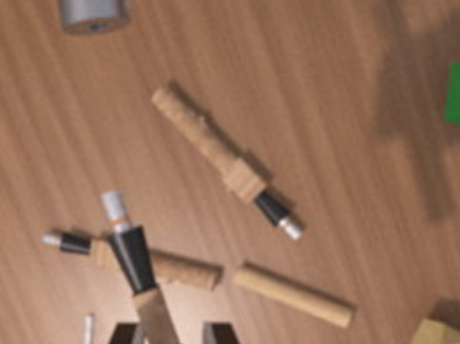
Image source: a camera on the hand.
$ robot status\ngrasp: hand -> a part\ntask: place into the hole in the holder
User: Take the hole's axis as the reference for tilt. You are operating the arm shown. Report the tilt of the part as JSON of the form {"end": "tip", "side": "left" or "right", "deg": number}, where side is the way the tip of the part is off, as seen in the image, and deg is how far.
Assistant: {"end": "tip", "side": "left", "deg": 12}
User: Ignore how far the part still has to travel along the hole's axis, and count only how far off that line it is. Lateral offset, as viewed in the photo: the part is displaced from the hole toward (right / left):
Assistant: Left
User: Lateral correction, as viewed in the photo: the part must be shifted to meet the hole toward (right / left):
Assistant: Right
